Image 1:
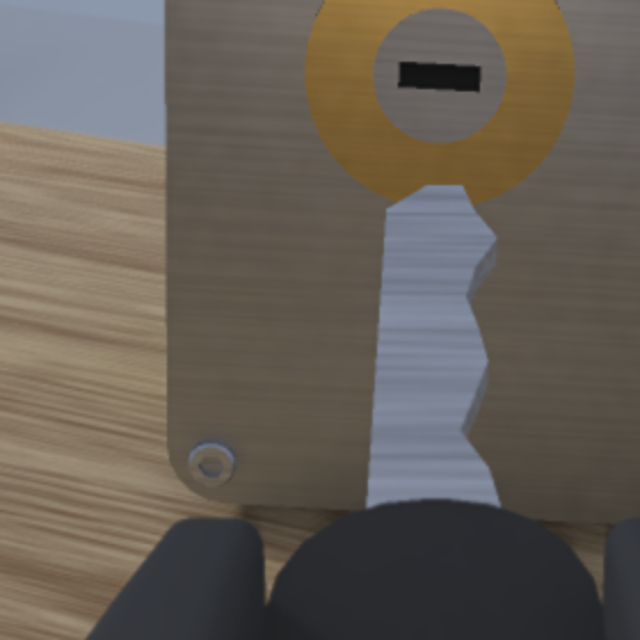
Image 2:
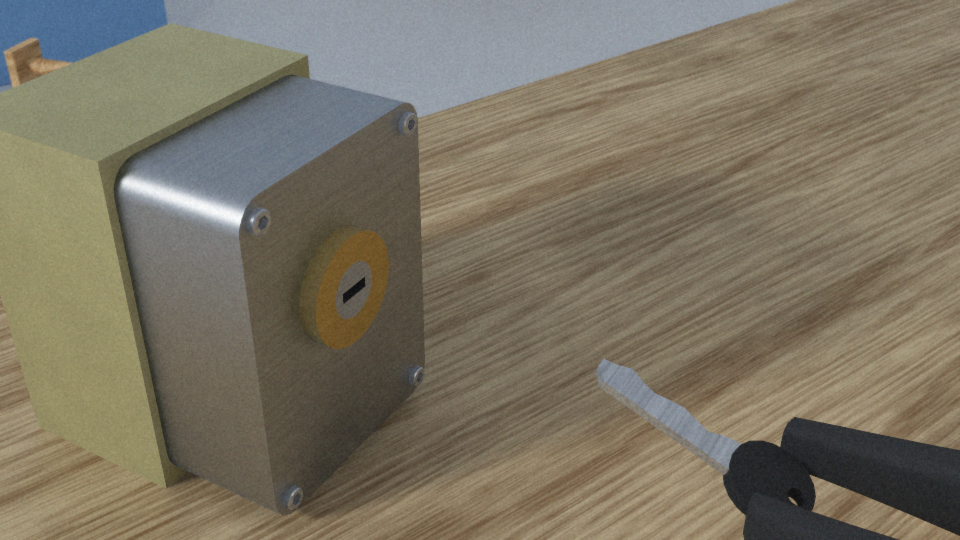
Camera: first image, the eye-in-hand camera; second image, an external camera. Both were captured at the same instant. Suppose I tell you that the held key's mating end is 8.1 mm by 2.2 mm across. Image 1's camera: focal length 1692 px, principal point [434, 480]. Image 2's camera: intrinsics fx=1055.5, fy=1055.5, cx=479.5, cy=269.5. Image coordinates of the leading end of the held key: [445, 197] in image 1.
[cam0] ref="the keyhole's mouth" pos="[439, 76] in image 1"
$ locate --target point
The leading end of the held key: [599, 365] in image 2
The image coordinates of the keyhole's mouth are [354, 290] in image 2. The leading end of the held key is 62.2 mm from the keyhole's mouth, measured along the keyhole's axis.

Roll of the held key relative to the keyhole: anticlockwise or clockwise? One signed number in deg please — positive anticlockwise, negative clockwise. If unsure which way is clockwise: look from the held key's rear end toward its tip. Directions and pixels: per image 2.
3
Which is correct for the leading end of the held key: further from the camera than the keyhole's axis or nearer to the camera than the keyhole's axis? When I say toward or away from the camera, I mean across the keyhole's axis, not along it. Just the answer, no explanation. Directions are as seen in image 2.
nearer
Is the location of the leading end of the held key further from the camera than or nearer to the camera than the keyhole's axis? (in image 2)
nearer
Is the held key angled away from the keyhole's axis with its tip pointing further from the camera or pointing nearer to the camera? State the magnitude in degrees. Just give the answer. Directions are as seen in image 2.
14 degrees nearer
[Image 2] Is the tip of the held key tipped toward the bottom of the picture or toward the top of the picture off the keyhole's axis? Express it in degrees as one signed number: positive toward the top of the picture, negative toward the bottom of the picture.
16
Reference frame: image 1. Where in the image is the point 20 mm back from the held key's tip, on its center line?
[440, 382]
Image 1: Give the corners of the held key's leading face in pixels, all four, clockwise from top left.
[428, 184], [462, 184], [462, 210], [428, 209]
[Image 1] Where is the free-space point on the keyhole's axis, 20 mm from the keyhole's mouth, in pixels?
[440, 113]
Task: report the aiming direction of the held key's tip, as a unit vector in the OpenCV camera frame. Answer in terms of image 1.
[0.02, -0.71, 0.71]
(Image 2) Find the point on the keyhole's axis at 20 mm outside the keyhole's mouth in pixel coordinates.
[426, 315]
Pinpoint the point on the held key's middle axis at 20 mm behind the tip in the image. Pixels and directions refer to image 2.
[680, 422]
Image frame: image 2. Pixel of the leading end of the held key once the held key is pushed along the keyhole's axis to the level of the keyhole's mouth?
[353, 281]
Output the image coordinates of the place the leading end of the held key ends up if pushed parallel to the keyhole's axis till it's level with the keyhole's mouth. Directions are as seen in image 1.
[441, 54]
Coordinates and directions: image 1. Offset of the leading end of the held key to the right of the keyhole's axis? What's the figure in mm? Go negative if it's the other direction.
0
